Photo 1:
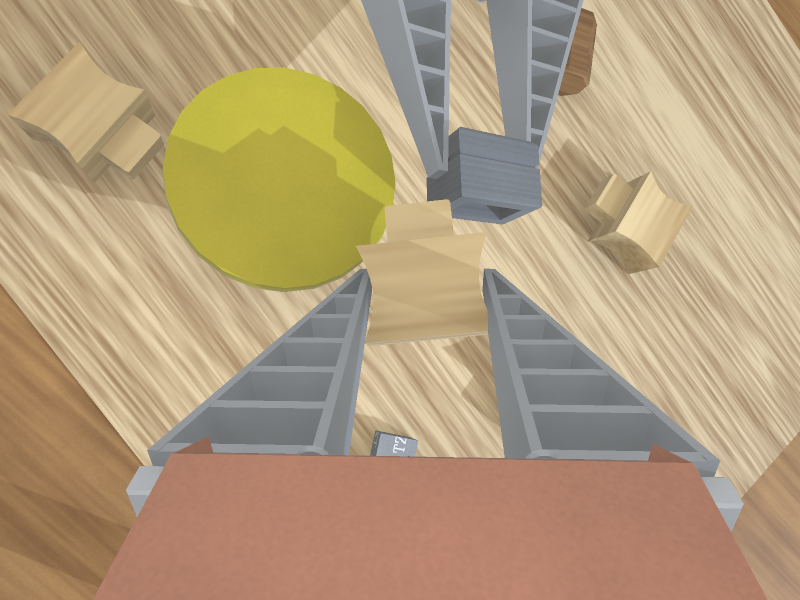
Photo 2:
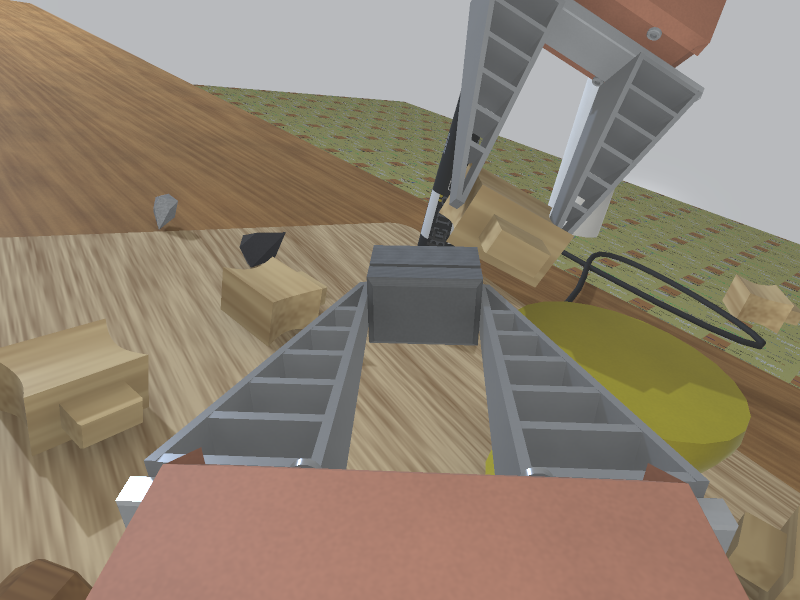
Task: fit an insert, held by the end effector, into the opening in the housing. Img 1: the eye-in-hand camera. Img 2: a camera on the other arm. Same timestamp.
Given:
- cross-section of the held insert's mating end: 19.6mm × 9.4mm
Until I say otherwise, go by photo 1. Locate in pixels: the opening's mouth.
(484, 211)
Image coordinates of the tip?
(417, 206)
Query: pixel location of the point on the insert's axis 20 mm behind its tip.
(423, 271)
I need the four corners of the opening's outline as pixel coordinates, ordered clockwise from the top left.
(446, 213), (466, 202), (521, 210), (500, 220)
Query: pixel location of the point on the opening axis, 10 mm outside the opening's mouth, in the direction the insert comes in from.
(485, 240)
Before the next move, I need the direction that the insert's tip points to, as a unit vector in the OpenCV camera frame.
[-0.10, -0.99, 0.12]
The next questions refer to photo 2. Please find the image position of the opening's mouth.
(424, 276)
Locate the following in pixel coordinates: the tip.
(518, 254)
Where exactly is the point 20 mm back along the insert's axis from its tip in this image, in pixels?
(506, 230)
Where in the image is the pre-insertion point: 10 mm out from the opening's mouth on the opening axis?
(424, 263)
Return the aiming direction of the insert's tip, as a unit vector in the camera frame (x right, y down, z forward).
[0.03, 0.49, -0.87]
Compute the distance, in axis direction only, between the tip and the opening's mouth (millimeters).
4.0 mm
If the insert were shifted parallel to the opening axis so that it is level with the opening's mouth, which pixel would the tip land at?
(520, 259)
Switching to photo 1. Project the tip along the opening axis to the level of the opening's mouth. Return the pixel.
(416, 194)
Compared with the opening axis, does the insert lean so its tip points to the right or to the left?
Left
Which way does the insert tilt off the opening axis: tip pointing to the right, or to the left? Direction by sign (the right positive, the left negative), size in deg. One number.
-3.8
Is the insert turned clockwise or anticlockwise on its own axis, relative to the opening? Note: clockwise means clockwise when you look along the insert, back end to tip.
Anticlockwise
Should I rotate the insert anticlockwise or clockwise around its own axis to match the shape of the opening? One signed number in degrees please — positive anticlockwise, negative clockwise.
-29.2
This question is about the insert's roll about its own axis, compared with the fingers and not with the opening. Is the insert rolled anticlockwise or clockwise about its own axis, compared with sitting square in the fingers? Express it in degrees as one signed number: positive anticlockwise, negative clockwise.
0.2
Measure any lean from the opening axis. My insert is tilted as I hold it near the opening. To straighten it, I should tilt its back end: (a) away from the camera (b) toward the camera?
b
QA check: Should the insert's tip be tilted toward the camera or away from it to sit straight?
The tip should be tilted 2.2° away from the camera.
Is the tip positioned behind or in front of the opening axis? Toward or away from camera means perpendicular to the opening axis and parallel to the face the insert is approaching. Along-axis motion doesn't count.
In front
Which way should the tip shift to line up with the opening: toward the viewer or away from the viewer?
Away
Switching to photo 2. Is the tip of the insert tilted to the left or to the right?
The tip is tilted to the right.
